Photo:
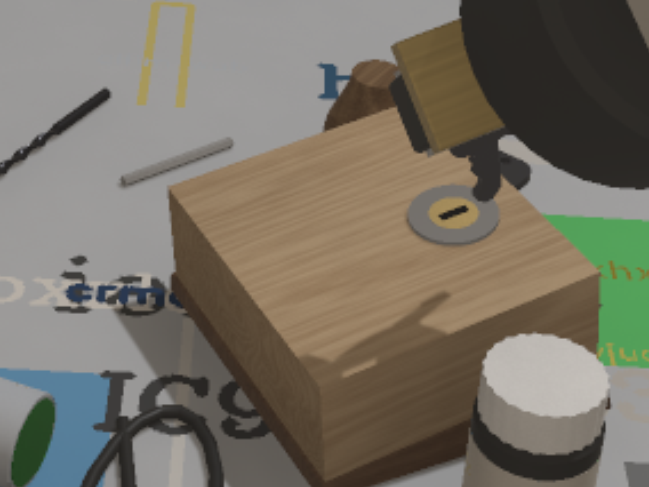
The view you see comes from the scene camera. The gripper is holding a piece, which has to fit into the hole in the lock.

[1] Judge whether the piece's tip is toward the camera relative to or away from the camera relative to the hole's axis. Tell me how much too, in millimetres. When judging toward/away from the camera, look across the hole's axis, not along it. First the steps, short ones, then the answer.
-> Tip at (487, 197), hole at (453, 212)
Gap along the axis ≈ 24.7 mm
Pushed straight in, it lands at (487, 268)
Its miss has a component of 55.7 px toward the camera
Scale that way ≈ 2.27 px/mm
Offset = 55.7 / 2.27 = 24.5 mm
=> Toward, 24.5 mm
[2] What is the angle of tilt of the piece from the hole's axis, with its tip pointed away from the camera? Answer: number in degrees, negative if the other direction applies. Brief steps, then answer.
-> Tip at (487, 197)
20 mm back along its center line: (483, 150)
If it were straight, that would be at (487, 137)
The difference has a component of 11.0 px toward the camera
At about 2.26 px/mm, that's 11.0 / 2.26 = 4.9 mm
Its rear end leans asin(4.9 / 20) = 14° that way, so its tip points away from the camera
=> 14
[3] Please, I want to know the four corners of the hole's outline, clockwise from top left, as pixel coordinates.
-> (437, 215), (464, 204), (469, 210), (442, 221)
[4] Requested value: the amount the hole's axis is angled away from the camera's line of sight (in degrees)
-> 52°
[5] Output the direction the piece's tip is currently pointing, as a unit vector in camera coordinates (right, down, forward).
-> [0.10, 0.75, 0.66]
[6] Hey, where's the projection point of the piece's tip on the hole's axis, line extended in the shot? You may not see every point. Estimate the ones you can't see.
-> (452, 143)
